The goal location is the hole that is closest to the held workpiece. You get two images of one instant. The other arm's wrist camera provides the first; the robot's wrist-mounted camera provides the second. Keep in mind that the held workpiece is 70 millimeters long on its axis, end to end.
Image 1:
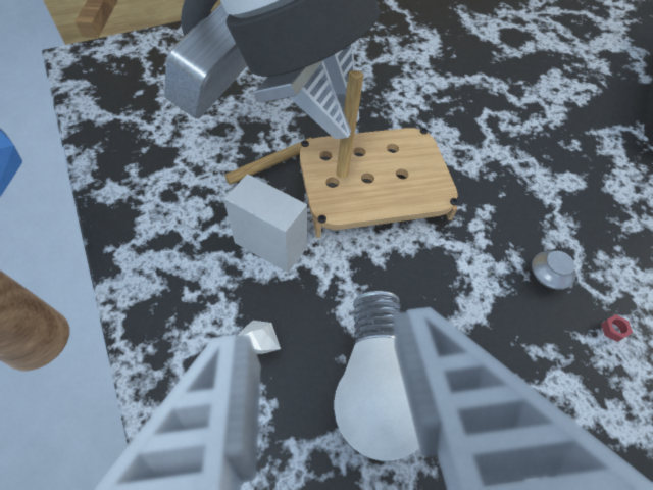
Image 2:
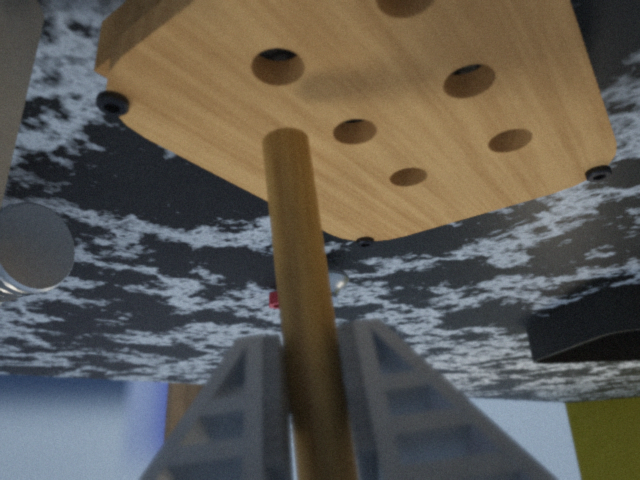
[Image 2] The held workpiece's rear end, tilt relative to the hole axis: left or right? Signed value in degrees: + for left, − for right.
-5
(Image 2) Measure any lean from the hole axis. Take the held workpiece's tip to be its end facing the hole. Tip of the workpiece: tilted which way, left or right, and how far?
5° to the left
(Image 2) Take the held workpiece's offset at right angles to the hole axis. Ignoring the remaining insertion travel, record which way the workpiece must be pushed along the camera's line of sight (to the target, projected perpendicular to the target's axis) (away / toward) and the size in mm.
Toward, 5.8 mm
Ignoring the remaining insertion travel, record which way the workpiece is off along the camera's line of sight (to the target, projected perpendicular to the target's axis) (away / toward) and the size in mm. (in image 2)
Away, 5.8 mm
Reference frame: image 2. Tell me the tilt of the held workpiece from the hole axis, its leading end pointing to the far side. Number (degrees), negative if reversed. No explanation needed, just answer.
1
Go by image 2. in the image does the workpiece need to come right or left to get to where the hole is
left
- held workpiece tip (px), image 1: [342, 173]
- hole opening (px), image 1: [332, 182]
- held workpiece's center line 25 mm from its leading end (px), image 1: [346, 143]
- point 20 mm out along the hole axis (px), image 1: [334, 161]
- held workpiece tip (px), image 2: [285, 141]
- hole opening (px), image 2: [278, 67]
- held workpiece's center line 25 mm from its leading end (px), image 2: [302, 278]
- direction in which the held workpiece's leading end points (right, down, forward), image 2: [-0.13, -0.91, 0.39]
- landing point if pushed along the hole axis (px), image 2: [284, 90]
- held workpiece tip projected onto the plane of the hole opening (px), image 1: [340, 184]
